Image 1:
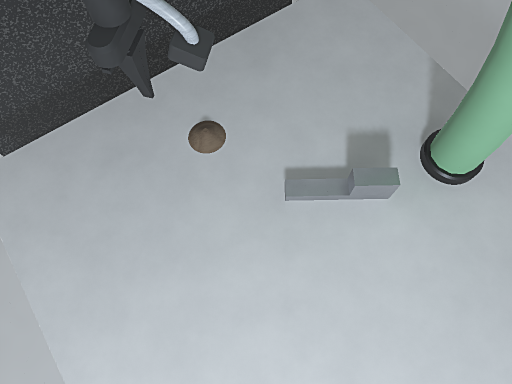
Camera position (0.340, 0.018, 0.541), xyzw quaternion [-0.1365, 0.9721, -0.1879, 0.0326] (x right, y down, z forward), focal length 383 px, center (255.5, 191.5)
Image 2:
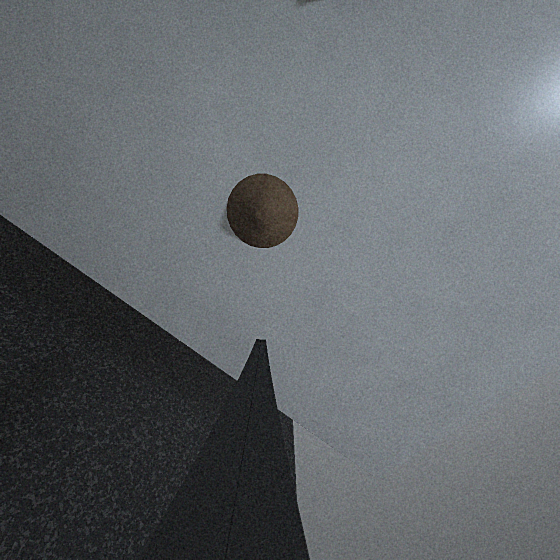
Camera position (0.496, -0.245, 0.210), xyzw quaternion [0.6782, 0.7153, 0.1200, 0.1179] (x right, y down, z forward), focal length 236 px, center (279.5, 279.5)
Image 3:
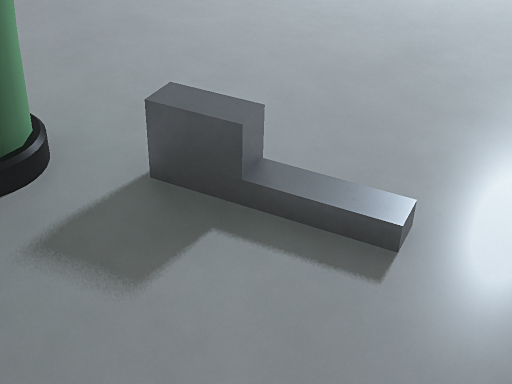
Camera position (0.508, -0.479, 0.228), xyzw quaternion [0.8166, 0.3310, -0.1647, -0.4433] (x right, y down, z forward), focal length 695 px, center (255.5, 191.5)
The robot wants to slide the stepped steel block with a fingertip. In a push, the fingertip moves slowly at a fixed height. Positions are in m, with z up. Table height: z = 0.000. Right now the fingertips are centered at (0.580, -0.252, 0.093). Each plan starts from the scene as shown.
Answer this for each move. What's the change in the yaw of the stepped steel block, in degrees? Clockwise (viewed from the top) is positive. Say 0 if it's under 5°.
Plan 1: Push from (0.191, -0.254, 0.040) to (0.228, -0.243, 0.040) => 0
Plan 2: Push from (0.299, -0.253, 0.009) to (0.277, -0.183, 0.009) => -48
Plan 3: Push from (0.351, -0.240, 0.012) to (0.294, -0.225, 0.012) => -14
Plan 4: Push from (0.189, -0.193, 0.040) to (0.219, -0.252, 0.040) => -16
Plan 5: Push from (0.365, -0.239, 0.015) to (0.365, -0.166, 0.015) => -17
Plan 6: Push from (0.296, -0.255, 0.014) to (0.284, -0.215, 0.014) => -24
